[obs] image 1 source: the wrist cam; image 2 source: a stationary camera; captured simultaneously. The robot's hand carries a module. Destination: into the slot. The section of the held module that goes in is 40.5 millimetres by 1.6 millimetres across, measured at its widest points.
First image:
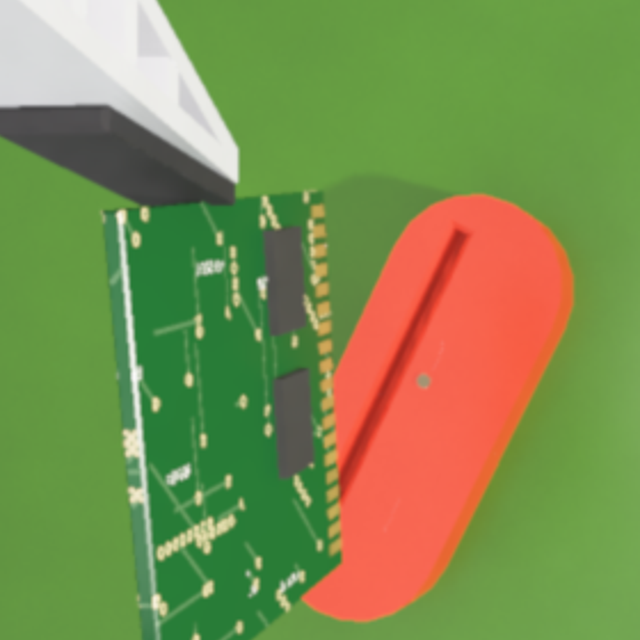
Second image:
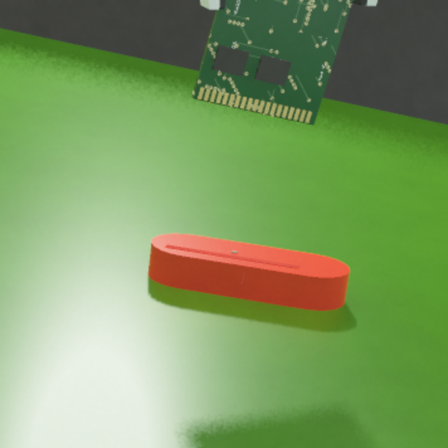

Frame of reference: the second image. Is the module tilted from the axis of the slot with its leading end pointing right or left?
Left
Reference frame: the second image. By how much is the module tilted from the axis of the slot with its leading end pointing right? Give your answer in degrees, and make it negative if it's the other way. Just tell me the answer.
-9
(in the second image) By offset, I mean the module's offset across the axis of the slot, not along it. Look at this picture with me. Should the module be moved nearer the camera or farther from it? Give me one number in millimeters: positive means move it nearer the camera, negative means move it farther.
+5.3 mm
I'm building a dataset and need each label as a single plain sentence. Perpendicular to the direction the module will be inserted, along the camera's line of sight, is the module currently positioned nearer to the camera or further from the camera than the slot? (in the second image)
It is positioned further from the camera.
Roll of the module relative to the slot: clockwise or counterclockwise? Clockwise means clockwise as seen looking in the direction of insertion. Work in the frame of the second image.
Counterclockwise
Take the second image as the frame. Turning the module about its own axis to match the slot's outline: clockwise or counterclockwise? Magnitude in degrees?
26° clockwise
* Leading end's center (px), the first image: (327, 383)
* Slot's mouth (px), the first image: (395, 365)
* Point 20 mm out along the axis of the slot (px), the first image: (353, 364)
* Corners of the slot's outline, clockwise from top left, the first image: (453, 226), (467, 233), (340, 500), (326, 492)
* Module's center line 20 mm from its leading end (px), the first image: (257, 416)
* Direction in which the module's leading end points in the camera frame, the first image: [0.22, -0.28, 0.94]
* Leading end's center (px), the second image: (253, 111)
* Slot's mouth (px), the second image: (232, 256)
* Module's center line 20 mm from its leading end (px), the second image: (272, 48)
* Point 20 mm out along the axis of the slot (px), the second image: (240, 195)
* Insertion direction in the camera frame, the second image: [-0.10, 0.94, 0.33]
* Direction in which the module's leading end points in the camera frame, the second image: [-0.26, 0.92, 0.31]
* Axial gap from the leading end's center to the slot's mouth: 4.51 cm
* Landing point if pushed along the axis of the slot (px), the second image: (234, 252)
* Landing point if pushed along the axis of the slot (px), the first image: (428, 383)
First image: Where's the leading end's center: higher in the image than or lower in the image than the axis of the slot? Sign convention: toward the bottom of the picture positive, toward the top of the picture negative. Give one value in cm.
0.24
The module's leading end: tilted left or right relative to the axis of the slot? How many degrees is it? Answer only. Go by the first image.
2° right
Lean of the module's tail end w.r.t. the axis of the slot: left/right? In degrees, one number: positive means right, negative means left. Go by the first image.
-2
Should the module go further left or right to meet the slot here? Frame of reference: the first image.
left
